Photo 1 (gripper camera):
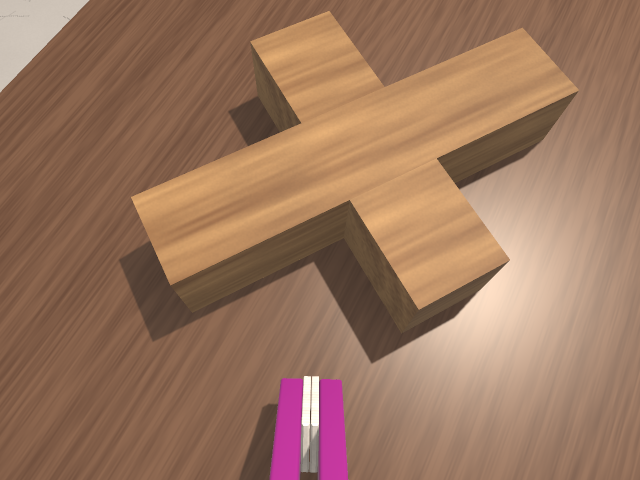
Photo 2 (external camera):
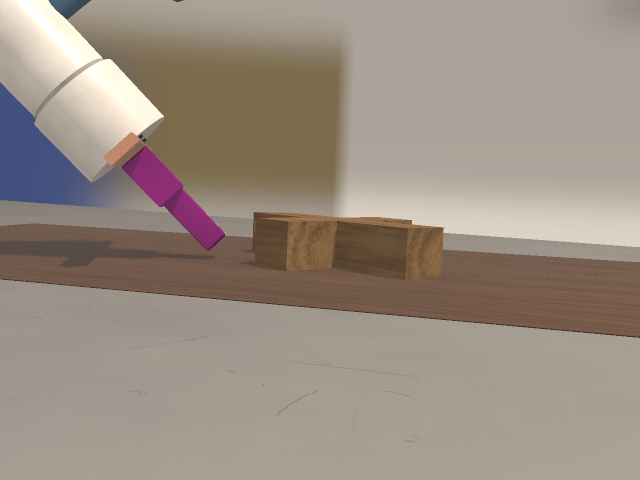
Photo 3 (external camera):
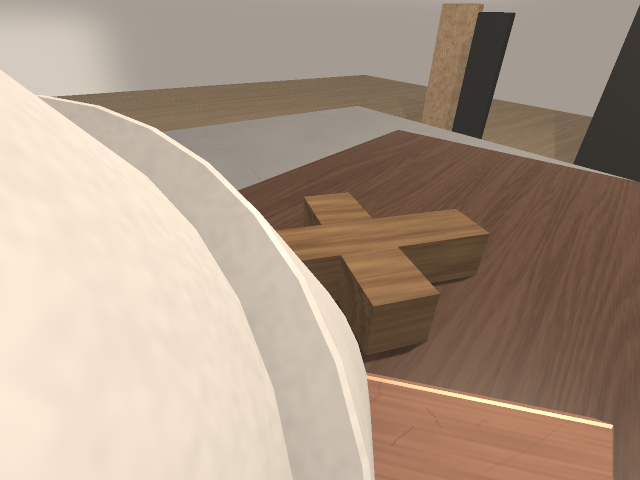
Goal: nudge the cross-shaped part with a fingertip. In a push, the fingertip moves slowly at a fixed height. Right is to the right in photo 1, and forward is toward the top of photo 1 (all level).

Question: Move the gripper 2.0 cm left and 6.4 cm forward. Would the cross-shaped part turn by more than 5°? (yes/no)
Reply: yes

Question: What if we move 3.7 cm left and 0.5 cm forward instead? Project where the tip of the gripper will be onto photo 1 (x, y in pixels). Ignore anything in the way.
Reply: [179, 378]
